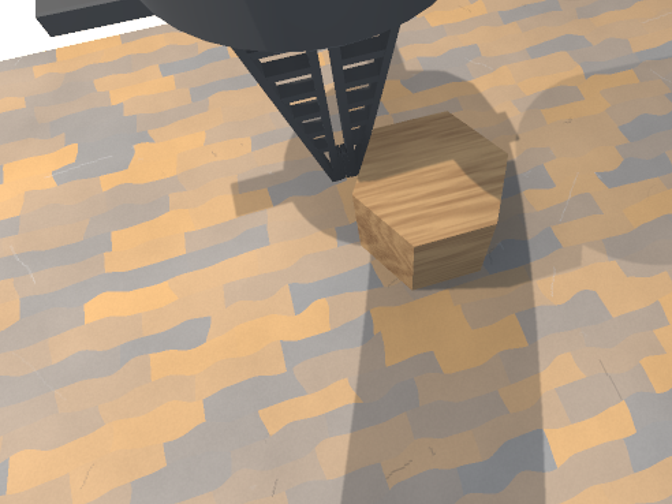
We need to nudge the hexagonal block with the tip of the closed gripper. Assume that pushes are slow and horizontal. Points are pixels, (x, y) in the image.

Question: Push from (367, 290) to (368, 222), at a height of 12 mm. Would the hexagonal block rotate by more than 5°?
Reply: Yes.
